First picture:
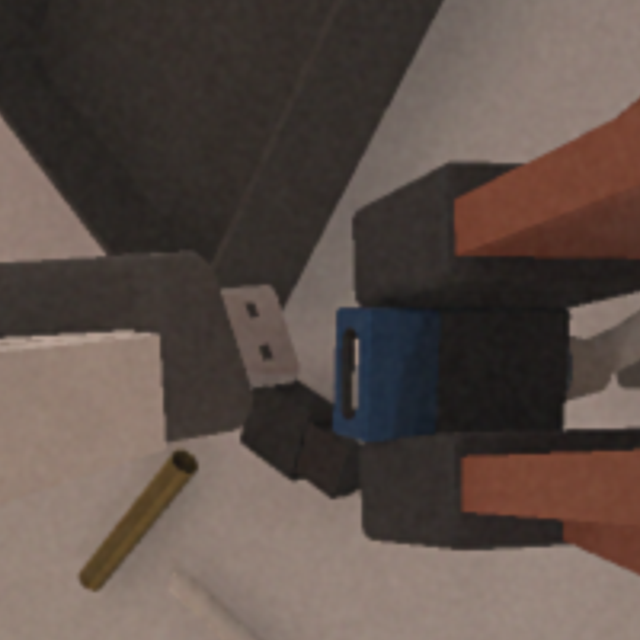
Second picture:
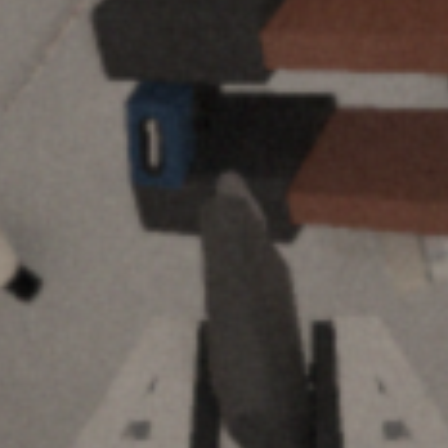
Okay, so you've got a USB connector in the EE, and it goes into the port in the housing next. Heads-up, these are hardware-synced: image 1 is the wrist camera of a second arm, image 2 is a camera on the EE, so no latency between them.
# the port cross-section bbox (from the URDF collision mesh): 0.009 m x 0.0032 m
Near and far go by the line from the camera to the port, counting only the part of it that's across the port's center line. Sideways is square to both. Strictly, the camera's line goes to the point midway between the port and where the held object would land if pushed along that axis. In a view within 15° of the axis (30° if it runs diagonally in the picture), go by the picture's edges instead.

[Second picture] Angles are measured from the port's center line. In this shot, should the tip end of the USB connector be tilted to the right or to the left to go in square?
It should be tilted to the right.
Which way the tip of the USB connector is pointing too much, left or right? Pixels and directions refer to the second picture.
It points too much to the left.
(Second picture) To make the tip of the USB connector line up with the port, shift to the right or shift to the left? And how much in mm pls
11.9 mm left
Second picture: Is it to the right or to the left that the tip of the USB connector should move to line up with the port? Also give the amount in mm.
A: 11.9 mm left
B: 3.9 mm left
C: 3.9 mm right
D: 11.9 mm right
A
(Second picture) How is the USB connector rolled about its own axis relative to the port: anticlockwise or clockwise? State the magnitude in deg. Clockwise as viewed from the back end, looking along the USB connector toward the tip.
24° anticlockwise
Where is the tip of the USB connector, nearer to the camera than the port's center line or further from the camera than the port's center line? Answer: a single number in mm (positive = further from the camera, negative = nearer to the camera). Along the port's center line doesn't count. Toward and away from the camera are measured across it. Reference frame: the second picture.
-10.2
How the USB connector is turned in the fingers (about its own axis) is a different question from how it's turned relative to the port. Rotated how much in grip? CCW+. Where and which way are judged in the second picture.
+24°
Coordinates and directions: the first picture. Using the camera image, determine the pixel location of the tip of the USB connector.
(280, 333)
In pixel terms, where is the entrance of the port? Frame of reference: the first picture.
(349, 374)
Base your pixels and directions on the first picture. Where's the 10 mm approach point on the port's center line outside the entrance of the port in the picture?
(255, 376)
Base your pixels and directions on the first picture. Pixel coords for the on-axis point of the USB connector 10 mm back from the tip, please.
(184, 344)
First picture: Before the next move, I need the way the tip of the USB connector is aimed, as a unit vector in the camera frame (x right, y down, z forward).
[0.73, -0.17, 0.66]
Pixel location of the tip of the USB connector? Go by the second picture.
(241, 198)
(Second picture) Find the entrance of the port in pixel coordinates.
(151, 147)
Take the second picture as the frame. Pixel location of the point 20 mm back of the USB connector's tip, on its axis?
(256, 334)
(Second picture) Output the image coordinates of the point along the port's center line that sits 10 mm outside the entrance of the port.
(126, 193)
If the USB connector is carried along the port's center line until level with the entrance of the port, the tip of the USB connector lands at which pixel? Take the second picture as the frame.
(267, 127)
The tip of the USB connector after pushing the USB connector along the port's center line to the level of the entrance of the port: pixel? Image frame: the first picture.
(433, 331)
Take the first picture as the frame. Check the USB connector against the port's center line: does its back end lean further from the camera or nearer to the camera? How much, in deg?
16° nearer
